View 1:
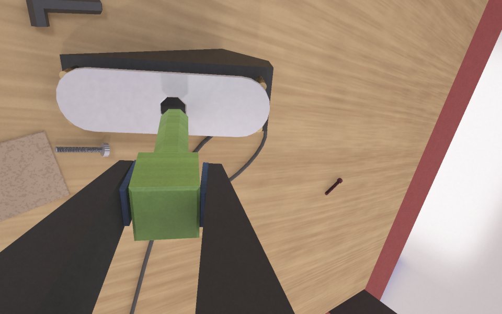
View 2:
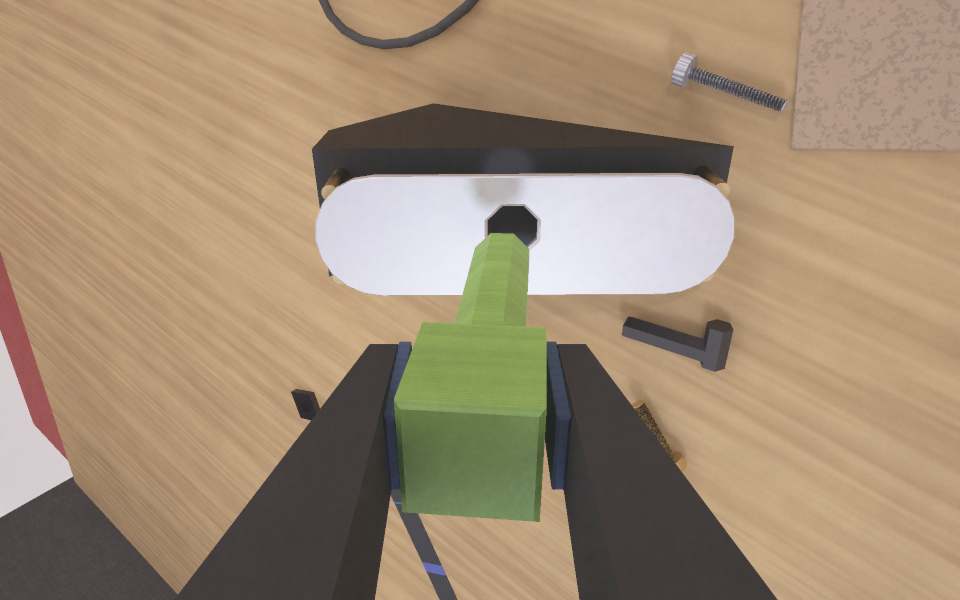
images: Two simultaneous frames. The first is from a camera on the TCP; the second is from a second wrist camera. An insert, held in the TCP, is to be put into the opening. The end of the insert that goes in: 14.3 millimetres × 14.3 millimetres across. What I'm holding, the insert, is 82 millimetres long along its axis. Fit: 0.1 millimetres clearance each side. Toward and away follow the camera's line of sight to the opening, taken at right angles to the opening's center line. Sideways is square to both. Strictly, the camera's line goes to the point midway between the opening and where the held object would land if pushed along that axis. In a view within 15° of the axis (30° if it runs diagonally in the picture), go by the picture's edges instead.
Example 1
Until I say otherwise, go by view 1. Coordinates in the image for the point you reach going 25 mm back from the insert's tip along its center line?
(173, 140)

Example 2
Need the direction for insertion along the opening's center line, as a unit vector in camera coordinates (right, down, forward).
[-0.08, -0.44, 0.89]

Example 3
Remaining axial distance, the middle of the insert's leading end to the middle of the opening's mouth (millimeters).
19 mm

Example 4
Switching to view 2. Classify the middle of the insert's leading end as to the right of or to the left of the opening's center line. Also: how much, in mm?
4 mm left

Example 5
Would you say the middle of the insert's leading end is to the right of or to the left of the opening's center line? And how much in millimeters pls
4 mm left

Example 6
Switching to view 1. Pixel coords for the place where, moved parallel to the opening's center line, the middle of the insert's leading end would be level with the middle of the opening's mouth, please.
(179, 110)

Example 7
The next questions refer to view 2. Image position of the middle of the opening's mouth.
(512, 230)

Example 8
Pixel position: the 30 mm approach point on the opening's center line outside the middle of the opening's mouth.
(518, 276)

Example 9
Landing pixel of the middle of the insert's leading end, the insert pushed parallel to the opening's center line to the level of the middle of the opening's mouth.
(500, 230)

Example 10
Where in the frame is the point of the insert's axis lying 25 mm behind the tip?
(495, 298)

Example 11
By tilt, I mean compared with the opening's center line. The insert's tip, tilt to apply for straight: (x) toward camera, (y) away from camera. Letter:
x

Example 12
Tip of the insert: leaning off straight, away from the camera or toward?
Away

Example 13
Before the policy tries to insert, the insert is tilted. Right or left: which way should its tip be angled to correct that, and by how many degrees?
Left, 5 degrees

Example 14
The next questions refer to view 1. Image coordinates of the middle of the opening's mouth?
(172, 109)

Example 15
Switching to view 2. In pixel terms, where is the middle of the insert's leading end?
(502, 257)

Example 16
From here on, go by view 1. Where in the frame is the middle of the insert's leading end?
(174, 120)

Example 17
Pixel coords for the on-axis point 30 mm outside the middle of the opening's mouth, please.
(164, 127)

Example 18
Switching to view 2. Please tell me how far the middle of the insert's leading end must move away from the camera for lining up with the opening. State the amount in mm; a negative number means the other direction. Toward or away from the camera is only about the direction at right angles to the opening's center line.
1

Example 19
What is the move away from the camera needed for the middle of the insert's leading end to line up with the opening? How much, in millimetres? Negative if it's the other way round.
1

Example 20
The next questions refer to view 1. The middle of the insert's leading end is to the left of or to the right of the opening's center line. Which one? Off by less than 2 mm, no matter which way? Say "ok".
right

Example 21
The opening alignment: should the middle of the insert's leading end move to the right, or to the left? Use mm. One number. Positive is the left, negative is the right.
3
